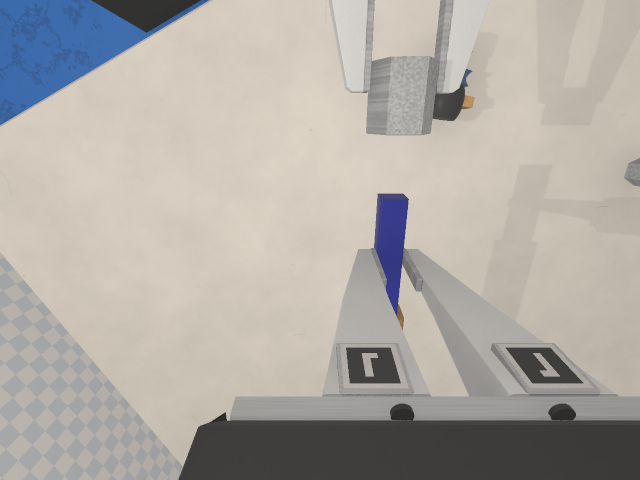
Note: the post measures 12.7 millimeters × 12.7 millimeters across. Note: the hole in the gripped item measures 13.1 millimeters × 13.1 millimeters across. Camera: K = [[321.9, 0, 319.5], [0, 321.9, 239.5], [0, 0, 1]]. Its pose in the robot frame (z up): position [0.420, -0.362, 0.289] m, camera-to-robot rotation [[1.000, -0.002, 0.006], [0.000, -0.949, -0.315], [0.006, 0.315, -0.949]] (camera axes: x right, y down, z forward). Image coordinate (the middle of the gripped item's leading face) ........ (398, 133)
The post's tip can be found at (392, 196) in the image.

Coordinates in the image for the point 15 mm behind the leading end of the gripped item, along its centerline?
(401, 92)
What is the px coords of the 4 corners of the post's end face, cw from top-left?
(377, 193), (403, 193), (409, 199), (381, 199)
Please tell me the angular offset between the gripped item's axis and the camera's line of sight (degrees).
87.2
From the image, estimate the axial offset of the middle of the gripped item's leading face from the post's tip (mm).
29.0
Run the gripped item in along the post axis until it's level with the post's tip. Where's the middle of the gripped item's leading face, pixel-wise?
(392, 204)
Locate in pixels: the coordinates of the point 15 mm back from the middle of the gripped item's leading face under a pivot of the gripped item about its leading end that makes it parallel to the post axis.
(401, 92)
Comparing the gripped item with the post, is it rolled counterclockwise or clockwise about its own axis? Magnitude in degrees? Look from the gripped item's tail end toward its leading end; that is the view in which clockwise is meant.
28.2° counterclockwise
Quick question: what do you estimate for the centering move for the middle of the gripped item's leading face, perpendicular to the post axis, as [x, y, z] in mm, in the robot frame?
[3.4, 0.7, -14.9]
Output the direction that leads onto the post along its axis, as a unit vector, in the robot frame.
[0.00, -1.00, -0.05]
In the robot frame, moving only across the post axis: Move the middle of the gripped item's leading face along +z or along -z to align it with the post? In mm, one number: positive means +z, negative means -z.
-14.9
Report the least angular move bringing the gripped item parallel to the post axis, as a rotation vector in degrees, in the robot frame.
[0, 0, 0]
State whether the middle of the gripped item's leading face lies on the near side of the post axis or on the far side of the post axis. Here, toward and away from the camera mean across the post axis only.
Near side
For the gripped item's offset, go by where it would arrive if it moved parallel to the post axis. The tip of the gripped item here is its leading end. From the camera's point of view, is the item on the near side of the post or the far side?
The near side.
